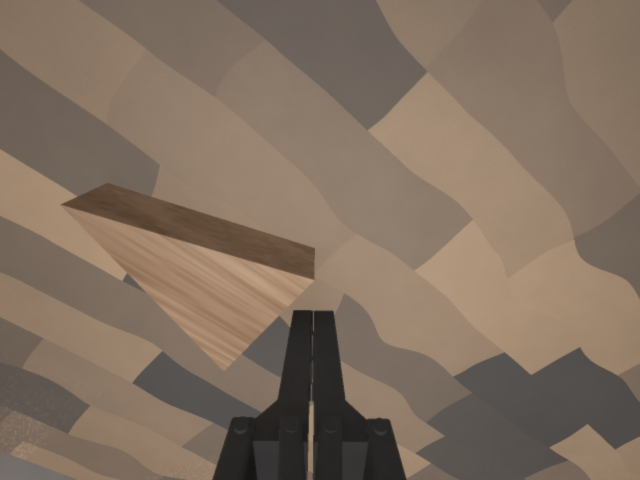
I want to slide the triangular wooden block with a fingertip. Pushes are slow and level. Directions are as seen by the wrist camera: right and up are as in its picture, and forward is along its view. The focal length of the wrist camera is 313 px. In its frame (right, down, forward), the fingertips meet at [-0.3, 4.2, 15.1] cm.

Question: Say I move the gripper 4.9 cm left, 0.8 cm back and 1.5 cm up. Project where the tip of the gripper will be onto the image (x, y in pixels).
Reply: [205, 299]

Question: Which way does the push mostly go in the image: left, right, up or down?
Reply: left

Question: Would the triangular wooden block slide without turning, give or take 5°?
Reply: No.
